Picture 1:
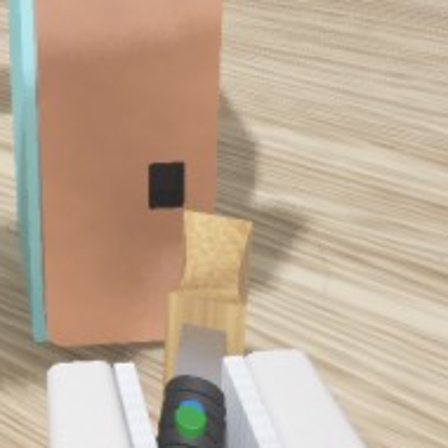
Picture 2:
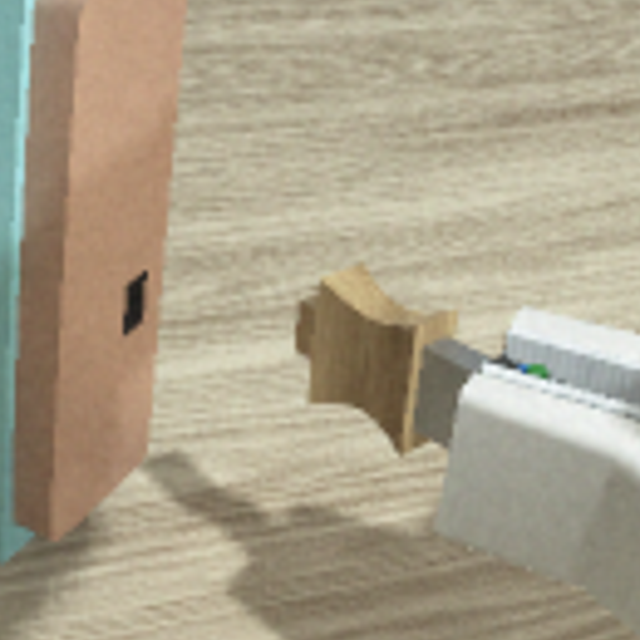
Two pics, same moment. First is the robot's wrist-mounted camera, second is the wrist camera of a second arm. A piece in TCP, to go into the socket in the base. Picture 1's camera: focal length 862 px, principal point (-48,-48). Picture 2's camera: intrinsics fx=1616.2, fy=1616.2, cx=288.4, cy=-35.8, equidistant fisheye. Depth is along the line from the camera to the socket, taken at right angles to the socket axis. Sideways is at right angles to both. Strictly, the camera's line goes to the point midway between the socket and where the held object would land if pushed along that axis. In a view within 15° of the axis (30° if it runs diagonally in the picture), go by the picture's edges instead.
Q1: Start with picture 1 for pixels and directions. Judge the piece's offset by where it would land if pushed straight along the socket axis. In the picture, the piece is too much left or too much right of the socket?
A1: Too much right
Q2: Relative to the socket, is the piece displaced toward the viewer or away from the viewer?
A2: Toward the viewer
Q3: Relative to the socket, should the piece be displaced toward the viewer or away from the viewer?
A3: Away from the viewer
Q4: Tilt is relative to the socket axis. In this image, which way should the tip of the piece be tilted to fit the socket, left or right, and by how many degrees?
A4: Left, 18 degrees
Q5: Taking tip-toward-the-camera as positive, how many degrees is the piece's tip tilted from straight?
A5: -11 degrees
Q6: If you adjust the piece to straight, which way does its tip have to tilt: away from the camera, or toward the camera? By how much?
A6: Toward the camera, 11 degrees
